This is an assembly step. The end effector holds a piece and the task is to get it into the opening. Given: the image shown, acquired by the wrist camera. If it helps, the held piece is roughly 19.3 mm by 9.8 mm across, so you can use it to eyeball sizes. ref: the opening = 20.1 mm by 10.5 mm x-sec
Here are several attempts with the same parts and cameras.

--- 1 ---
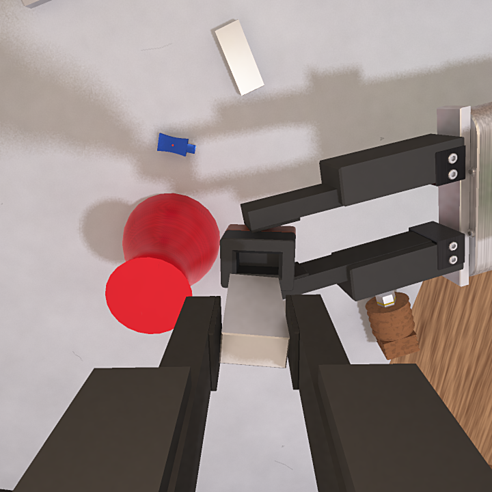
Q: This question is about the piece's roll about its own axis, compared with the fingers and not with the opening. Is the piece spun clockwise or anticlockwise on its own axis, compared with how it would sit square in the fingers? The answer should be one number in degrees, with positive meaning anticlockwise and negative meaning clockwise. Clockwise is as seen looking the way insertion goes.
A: -6

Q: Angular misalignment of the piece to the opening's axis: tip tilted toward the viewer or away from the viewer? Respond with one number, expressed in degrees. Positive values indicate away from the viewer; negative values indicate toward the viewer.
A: 5

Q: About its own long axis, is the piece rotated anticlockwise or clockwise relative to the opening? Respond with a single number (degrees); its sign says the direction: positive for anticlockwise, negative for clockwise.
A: -5
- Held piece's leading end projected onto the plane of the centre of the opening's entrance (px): (259, 261)

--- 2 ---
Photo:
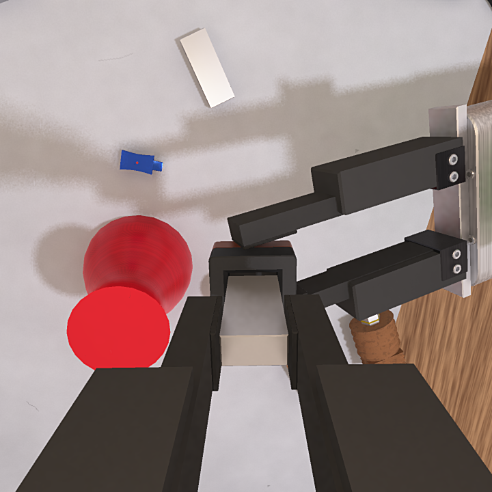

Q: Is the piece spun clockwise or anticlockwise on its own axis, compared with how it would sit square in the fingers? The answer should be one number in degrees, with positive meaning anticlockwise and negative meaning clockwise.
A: 0

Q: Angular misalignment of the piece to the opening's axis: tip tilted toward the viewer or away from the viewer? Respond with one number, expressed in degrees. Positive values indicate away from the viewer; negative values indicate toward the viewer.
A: 0

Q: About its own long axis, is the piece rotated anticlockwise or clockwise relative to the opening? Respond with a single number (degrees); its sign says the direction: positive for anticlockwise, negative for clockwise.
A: 0
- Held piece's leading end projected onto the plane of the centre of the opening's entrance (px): (253, 286)

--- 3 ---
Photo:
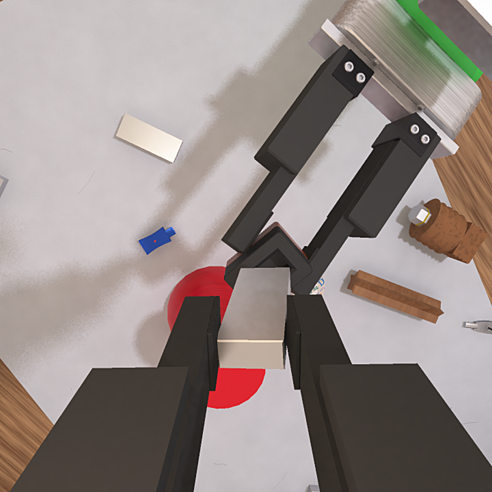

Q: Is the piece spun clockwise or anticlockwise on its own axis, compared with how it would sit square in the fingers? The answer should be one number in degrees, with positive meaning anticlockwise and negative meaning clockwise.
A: 3

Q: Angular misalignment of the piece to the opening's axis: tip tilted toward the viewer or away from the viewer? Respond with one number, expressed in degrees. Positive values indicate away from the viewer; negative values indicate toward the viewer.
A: -5

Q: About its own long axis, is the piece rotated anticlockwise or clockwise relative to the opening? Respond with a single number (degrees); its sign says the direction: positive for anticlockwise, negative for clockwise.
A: -37
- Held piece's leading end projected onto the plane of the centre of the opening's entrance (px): (263, 258)
